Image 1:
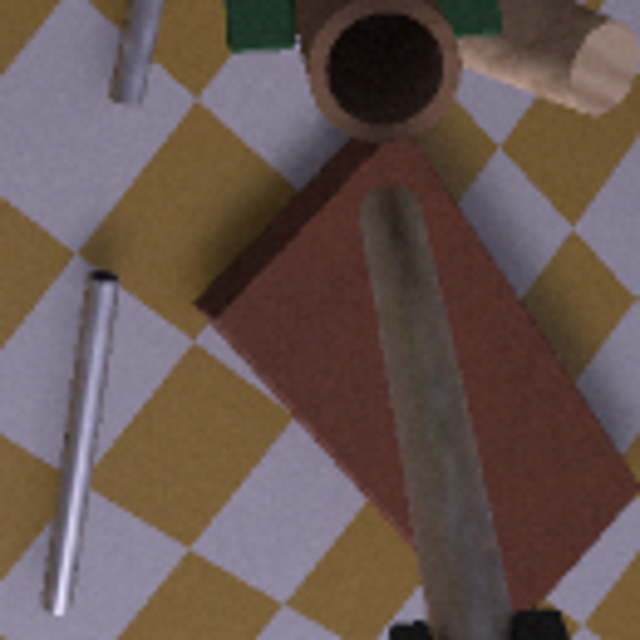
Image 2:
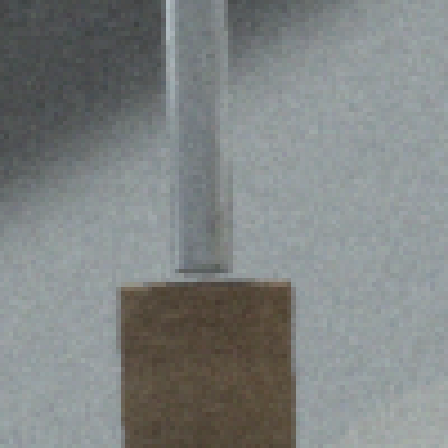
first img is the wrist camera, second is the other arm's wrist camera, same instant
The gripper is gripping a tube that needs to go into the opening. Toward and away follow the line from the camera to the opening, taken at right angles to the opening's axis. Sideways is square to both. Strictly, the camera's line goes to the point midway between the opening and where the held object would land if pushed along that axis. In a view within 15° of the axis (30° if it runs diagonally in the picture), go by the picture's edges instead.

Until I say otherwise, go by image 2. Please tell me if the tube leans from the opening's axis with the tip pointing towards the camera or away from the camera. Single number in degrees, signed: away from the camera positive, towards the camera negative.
-10

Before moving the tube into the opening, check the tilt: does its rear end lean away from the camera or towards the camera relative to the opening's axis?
Away

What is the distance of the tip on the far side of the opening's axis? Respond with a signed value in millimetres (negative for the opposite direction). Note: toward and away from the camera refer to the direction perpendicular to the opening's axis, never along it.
17.3

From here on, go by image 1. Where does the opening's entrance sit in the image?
(385, 69)

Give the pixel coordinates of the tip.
(389, 211)

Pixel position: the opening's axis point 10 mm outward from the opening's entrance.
(396, 98)

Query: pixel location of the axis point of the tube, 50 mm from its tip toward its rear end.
(448, 503)

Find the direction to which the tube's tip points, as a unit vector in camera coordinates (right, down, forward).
[0.05, -0.47, 0.88]

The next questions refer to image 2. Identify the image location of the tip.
(203, 271)

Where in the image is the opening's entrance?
(205, 284)

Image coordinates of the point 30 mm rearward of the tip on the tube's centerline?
(196, 24)

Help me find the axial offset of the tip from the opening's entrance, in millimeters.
0.8 mm

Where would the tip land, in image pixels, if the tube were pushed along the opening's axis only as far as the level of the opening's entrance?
(203, 277)

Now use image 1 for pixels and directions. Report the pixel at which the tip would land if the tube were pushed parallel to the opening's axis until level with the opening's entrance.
(388, 208)

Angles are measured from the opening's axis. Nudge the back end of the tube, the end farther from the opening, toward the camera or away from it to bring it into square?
Toward the camera

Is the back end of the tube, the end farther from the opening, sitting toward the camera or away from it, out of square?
Away from it
